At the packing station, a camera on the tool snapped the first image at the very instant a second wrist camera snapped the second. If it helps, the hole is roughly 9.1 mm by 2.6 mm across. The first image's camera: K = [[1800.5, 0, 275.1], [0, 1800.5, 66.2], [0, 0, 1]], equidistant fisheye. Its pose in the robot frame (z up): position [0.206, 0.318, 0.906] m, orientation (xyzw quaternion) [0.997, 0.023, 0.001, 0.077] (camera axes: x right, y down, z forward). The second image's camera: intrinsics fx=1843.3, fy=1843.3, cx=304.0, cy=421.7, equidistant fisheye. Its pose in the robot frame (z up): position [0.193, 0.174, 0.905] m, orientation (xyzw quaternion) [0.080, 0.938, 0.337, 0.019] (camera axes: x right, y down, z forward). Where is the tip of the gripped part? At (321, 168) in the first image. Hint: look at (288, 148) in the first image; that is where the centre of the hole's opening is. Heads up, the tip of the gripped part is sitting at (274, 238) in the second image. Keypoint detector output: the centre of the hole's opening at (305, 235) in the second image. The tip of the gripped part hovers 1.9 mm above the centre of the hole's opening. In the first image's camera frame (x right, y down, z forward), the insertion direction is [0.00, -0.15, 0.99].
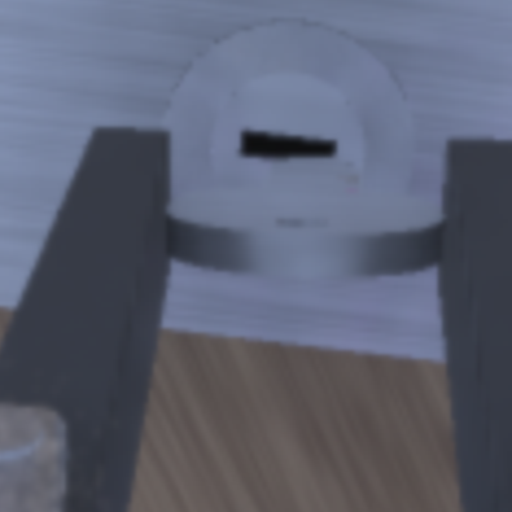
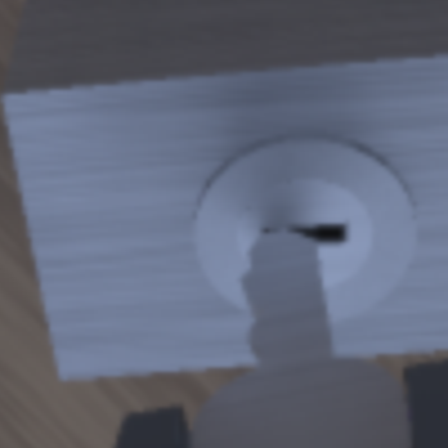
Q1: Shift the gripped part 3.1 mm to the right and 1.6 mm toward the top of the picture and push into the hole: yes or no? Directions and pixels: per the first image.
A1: No. That move goes the wrong way. Swing the gripped part's back end 4 degrees to the right and 4 degrees toward the bottom of the picture, pivoting on its tip. Twist it 6 degrees clockwise, as seen from its back end. Shift the gripped part 3.1 mm to the left and 1.6 mm toward the top of the picture. Then slide it straight in.
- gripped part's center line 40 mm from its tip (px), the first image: (300, 246)
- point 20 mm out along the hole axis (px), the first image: (289, 195)
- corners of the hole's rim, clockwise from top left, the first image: (242, 128), (337, 140), (333, 167), (238, 155)
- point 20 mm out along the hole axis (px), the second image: (309, 346)
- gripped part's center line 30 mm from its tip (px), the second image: (300, 427)
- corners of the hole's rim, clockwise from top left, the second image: (262, 229), (346, 222), (348, 242), (264, 249)
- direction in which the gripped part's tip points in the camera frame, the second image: [-0.09, -0.67, 0.73]
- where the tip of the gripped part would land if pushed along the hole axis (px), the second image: (274, 229)
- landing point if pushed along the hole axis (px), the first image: (320, 164)
